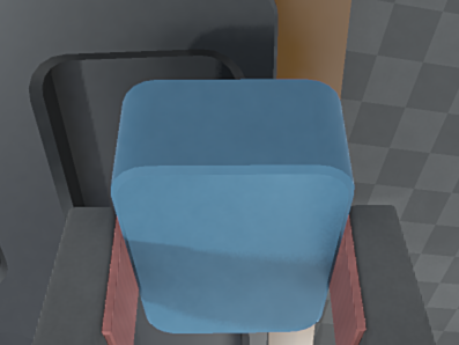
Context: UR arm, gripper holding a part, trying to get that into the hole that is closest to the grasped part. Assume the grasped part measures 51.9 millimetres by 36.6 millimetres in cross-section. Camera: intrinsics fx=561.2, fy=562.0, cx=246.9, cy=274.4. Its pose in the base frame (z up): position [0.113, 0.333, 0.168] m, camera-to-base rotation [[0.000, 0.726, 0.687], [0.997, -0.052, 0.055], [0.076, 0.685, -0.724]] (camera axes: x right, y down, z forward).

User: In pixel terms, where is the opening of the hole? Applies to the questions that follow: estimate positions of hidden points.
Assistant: [152, 183]
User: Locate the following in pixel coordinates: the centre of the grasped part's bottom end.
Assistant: [233, 184]
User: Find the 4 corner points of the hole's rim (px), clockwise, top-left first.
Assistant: [31, 66], [237, 58], [241, 268], [89, 276]
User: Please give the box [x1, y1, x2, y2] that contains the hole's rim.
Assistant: [31, 58, 241, 276]
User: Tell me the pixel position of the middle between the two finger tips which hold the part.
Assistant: [233, 237]
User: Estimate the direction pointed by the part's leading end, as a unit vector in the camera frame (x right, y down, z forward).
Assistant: [-0.02, -0.85, 0.53]
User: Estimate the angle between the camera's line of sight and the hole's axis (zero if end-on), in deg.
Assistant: 34.3°
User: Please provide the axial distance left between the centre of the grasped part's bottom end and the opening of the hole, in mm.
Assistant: 9.3 mm
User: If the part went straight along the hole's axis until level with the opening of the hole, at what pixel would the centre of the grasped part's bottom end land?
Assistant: [230, 159]
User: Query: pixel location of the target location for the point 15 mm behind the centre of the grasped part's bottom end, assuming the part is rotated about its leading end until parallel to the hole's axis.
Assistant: [237, 232]
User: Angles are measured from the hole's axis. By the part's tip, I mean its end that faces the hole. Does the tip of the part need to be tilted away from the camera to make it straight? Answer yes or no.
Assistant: yes
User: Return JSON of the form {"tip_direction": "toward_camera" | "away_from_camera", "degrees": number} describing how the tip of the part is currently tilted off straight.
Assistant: {"tip_direction": "toward_camera", "degrees": 14.5}
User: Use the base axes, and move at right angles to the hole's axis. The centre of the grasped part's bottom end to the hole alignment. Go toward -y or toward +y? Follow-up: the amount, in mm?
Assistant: -y, 16.8 mm
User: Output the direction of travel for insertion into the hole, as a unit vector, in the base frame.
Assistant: [0.00, 0.00, -1.00]
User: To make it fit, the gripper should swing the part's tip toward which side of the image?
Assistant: Left
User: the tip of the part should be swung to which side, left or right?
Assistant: left
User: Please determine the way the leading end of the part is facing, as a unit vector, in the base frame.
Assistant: [-0.25, 0.05, -0.97]
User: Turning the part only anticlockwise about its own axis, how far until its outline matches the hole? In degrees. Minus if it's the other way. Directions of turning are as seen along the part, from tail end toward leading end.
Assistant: 0.5
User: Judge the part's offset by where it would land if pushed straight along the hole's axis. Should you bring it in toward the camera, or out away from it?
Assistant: Out away from it
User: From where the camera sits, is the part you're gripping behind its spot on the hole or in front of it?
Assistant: In front
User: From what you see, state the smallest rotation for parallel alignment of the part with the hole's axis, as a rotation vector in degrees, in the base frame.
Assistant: [-3, -14, 0]
